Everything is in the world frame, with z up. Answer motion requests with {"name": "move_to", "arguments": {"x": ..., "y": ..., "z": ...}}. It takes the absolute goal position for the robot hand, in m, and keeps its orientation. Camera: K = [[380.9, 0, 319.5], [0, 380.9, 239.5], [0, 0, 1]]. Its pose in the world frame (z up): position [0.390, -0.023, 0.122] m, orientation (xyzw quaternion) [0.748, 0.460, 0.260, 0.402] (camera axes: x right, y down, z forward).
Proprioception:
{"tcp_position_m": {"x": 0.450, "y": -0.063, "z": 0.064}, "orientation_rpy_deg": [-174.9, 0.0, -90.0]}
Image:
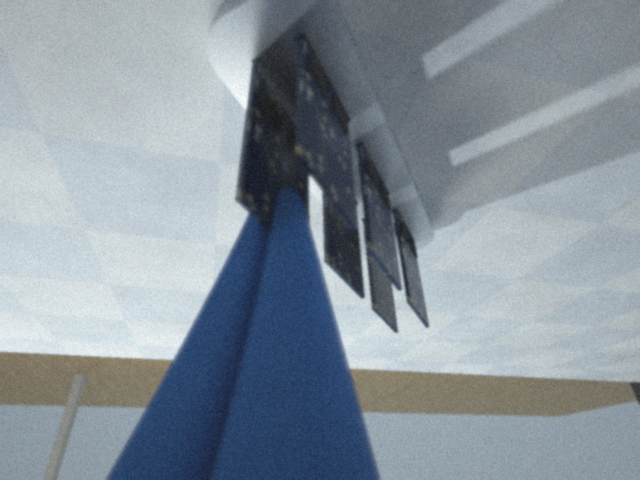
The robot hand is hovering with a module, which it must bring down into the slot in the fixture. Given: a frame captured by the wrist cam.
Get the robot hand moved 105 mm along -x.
{"name": "move_to", "arguments": {"x": 0.345, "y": -0.063, "z": 0.064}}
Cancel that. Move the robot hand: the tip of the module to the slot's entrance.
{"name": "move_to", "arguments": {"x": 0.450, "y": -0.063, "z": 0.064}}
